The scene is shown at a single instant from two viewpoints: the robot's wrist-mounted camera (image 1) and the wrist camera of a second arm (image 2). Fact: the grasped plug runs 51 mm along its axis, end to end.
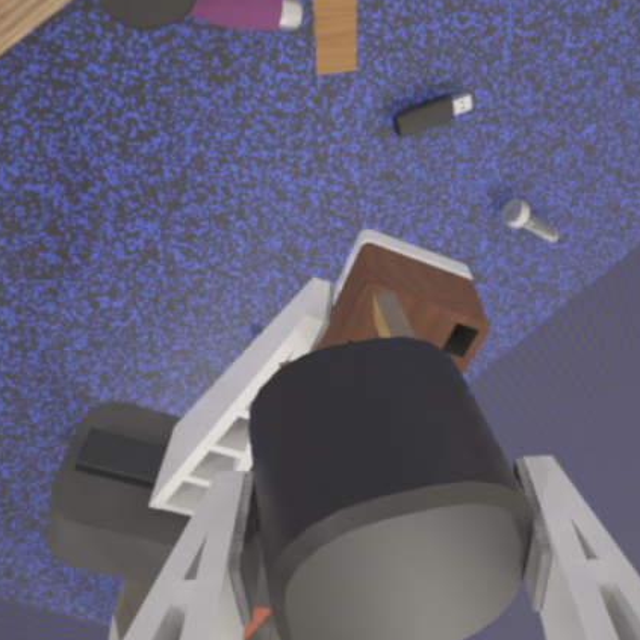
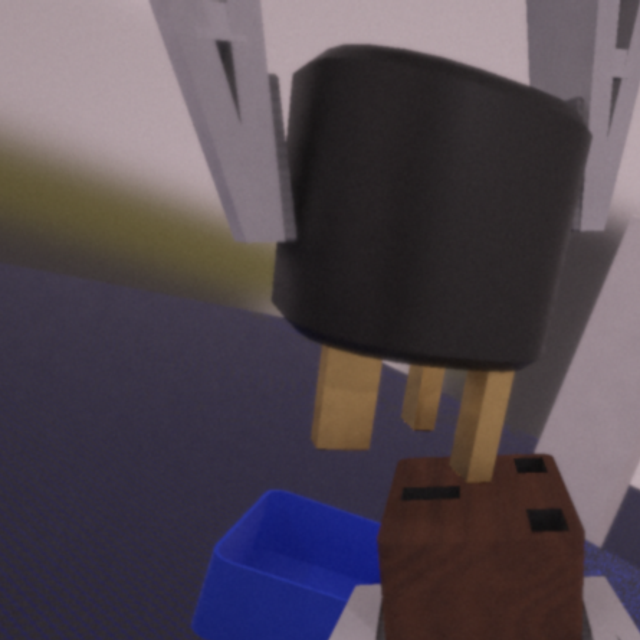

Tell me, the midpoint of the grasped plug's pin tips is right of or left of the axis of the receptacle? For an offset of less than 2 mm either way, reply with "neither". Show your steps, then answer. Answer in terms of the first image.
Leading end at (337, 358), receptacle at (397, 366)
Gap along the axis ≈ 7.0 mm
Pushed straight in, it lands at (338, 338)
Its miss has a component of 57.4 px left
Scale that way ≈ 4.77 px/mm
Offset = 57.4 / 4.77 = 12.0 mm
=> left
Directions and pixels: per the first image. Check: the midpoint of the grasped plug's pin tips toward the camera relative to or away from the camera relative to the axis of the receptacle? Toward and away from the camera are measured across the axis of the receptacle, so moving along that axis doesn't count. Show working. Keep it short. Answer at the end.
The first image: leading end at (337, 358), receptacle at (397, 366)
The second image: leading end at (386, 447), receptacle at (478, 491)
Let g be the gap along the axis, d the offset away from the first image's camera, and s the offset to the right in the first image
s ≈ -12.0 mm
In the first image it looks -3.0 mm out along the axis: 0.6 g + 0.8 d + 0.06 s = -3.0
In the second image it looks 7.2 mm out along the axis: 0.92 g - 0.35 d + 0.17 s = 7.2
Solving: g = 7.0 mm, d = -8.1 mm
=> toward
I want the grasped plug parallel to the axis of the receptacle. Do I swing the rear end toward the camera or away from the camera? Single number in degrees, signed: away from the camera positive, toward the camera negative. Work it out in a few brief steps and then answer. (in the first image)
If it were straight, the grasped plug would be seen about 36° from end-on
It's seen about 42° from end-on
Its rear end leans 42 - 36 = 6° away from the camera, so its leading end points toward the camera
=> -6
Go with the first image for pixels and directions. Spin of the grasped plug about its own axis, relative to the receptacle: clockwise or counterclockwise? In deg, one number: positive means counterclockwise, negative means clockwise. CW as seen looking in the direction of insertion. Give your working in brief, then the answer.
Across its leading end, its midline runs from (279, 368) to (394, 348)
Matched to the receptacle, that would run from (282, 348) to (389, 367)
So it's rolled about 25° counterclockwise
=> 25
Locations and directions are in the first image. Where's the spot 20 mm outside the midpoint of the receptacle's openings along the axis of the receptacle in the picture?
(404, 430)
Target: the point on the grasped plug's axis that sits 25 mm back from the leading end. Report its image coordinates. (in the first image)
(366, 453)
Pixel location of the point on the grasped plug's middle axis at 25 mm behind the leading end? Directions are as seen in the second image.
(411, 289)
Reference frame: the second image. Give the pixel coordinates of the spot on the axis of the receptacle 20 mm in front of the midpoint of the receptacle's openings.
(474, 367)
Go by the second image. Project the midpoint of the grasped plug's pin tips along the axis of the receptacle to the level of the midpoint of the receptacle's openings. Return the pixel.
(389, 489)
